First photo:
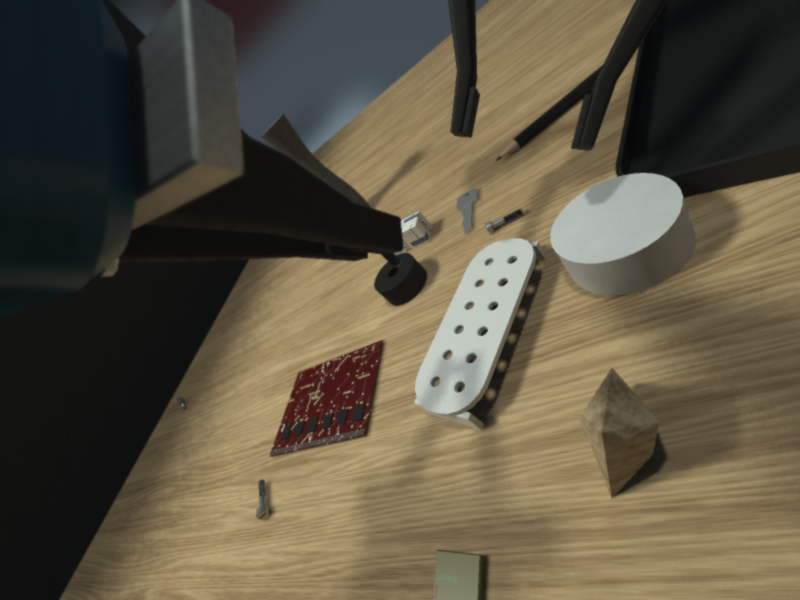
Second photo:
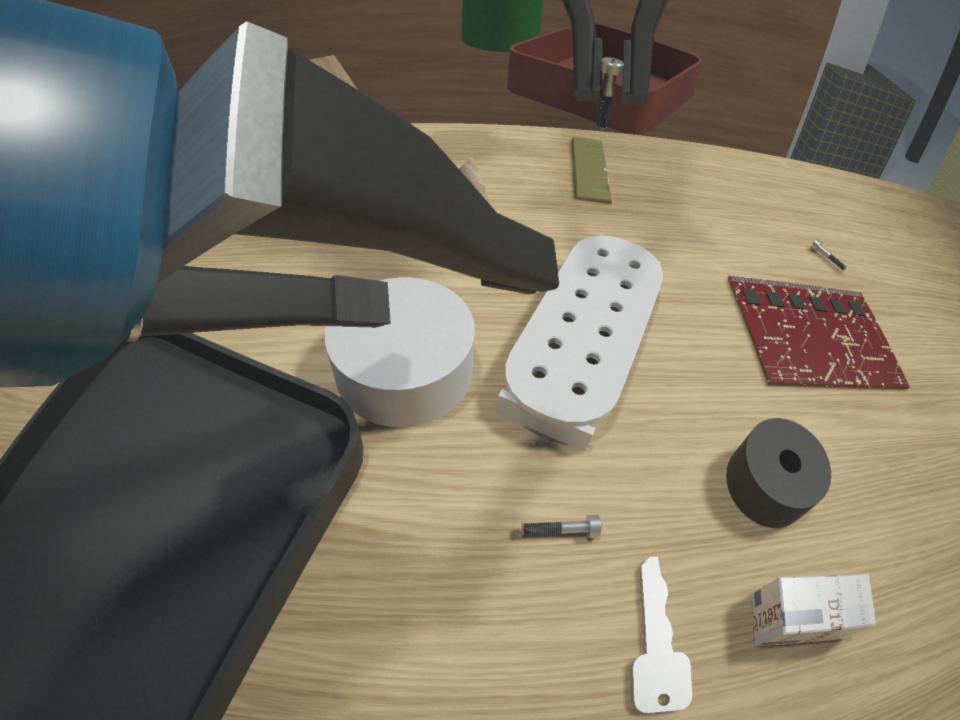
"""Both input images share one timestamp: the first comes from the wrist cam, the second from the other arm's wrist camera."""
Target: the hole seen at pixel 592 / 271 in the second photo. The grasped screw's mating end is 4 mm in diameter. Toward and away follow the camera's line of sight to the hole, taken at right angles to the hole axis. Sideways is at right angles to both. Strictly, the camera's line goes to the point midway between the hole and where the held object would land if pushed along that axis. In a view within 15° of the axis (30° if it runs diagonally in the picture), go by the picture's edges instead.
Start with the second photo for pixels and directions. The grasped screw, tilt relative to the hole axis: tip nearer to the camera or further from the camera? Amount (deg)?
0°
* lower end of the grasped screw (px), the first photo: [397, 263]
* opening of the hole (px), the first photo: [471, 357]
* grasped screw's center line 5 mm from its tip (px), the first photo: [388, 255]
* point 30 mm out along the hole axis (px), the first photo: [435, 323]
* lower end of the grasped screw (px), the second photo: [601, 126]
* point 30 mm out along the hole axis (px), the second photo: [606, 214]
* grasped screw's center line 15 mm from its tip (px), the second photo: [608, 87]
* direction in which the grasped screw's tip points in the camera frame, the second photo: [-0.04, 0.63, 0.77]
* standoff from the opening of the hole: 67.0 mm
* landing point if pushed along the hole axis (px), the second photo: [572, 268]
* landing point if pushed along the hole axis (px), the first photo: [487, 354]
